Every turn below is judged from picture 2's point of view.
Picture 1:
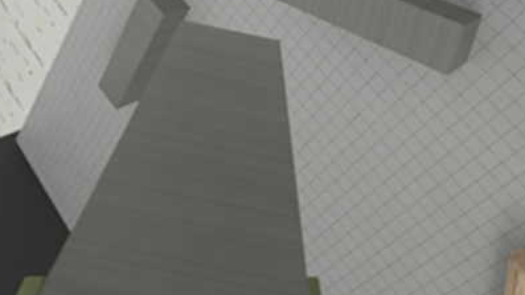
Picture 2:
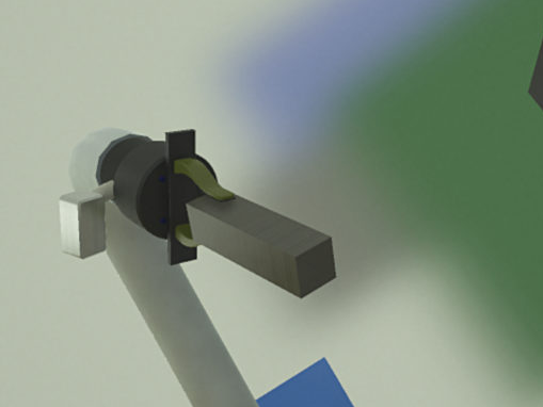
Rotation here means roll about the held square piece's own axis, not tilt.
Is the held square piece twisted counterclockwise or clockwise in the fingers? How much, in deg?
counterclockwise, 12°
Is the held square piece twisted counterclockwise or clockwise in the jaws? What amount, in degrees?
counterclockwise, 12°
